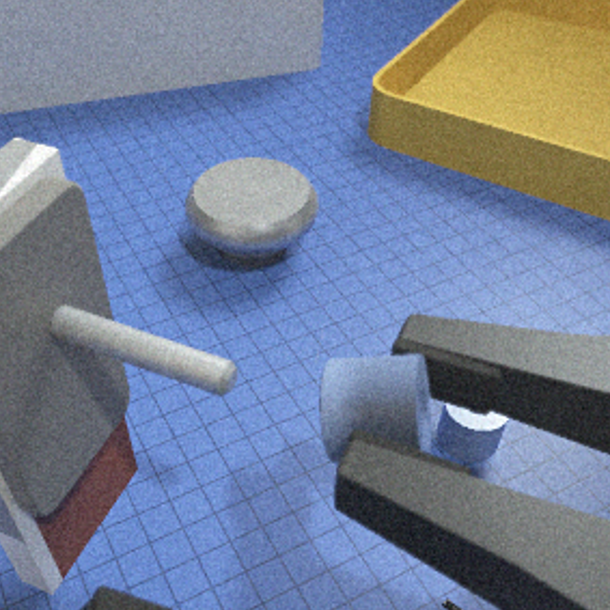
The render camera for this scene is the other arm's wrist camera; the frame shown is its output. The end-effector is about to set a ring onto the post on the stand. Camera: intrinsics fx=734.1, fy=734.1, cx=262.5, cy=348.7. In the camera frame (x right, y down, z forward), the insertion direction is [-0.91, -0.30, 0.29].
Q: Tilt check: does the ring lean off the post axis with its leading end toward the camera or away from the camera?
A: away
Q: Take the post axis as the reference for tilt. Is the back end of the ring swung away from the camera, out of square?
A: No
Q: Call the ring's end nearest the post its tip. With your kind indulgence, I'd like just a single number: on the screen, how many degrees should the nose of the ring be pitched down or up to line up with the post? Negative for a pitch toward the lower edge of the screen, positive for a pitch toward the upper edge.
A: +20°
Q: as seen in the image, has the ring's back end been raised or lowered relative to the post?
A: it's been raised.
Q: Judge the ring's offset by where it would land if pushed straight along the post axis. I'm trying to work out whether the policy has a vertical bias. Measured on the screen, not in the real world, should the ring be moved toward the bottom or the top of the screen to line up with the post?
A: Bottom
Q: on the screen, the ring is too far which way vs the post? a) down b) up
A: b
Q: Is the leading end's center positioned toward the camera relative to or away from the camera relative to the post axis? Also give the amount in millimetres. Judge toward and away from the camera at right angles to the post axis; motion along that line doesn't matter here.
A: 3 mm away
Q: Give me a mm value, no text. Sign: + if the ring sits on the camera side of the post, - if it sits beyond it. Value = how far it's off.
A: -3
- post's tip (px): x=232, y=381
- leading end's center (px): x=332, y=410
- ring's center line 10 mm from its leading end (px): x=387, y=409
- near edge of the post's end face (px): x=228, y=379
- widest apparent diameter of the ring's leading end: 104 px
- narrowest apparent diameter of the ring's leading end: 25 px
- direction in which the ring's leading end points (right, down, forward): [-0.94, 0.05, 0.33]
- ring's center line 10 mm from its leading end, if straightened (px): x=385, y=428
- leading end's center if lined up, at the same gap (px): x=328, y=414
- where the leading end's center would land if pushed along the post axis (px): x=238, y=378
